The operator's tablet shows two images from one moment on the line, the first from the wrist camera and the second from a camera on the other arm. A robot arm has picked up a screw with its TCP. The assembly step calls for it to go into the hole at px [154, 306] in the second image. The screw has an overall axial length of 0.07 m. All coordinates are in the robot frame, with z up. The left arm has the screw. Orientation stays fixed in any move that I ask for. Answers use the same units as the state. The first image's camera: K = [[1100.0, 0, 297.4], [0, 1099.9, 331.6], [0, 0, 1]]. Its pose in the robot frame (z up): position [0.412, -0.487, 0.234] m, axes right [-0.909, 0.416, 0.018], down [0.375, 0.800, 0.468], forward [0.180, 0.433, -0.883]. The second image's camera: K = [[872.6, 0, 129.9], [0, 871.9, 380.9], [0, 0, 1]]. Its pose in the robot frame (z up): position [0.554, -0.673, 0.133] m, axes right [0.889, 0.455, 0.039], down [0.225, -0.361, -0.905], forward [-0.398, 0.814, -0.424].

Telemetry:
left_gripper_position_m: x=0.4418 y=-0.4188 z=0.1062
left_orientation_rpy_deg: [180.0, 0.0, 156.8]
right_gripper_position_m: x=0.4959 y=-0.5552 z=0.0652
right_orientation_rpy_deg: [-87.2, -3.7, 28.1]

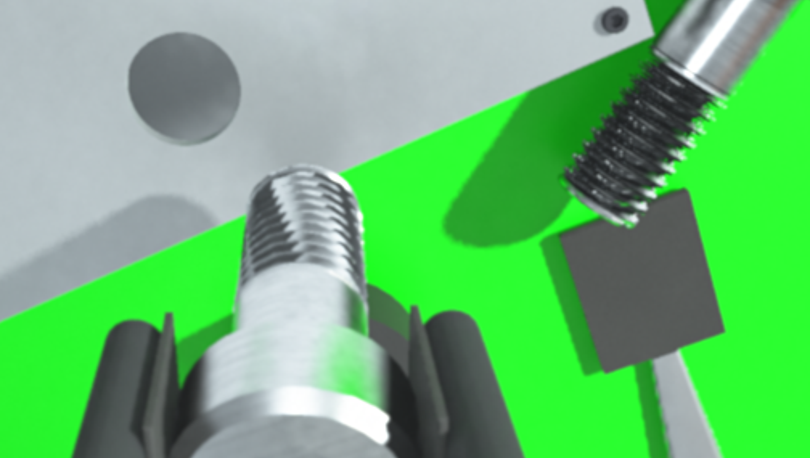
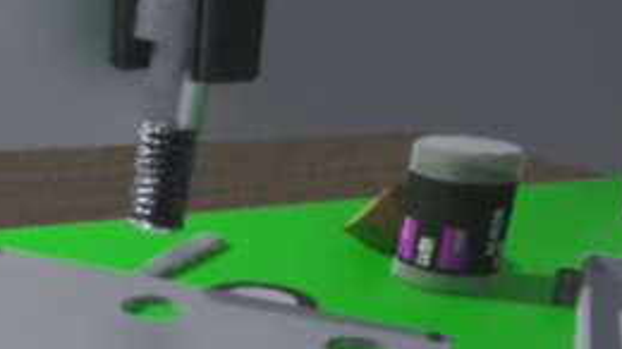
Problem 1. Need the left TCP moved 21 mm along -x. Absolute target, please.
x=0.4208 y=-0.4188 z=0.1062
